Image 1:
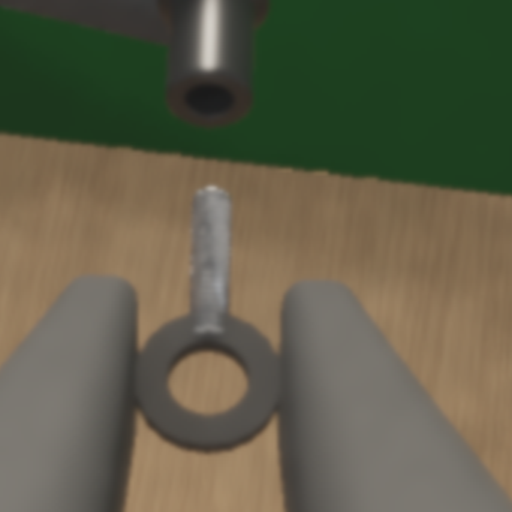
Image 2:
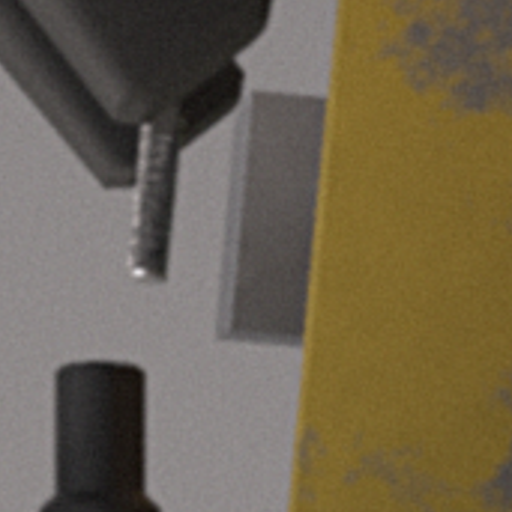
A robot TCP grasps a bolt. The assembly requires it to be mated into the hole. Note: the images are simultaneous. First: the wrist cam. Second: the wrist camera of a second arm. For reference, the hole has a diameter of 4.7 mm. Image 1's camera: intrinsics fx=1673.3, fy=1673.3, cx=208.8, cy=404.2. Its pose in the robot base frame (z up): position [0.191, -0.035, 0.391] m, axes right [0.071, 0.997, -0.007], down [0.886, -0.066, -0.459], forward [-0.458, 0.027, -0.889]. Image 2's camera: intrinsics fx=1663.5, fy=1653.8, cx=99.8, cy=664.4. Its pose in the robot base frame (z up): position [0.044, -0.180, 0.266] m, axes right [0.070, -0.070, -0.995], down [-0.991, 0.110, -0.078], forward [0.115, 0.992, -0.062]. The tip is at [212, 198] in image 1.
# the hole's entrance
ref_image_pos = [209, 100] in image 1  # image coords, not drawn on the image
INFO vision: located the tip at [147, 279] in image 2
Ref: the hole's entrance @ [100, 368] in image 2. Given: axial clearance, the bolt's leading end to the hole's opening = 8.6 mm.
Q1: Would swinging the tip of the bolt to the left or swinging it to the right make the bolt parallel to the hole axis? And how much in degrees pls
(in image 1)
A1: Right, 1 deg
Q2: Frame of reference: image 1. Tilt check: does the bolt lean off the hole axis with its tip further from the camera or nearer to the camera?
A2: Nearer
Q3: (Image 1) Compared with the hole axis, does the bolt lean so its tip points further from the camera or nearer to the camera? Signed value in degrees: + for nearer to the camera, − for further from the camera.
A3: 6
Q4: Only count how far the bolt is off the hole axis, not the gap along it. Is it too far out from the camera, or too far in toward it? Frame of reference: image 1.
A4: Too far out from the camera, 4.4 mm.
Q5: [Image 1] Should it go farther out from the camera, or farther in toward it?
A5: Farther in toward the camera, 4.4 mm.
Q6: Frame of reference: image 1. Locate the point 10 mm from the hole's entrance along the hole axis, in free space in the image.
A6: [205, 180]
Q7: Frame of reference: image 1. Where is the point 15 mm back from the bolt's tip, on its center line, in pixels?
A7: [208, 334]
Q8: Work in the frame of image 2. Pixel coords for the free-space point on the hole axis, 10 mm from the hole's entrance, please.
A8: [100, 262]
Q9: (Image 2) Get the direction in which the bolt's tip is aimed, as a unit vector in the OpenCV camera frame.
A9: [-0.11, 0.99, -0.02]
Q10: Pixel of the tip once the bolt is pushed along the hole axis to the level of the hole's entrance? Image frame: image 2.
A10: [147, 370]
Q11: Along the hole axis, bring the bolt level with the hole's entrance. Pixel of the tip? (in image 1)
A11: [214, 131]
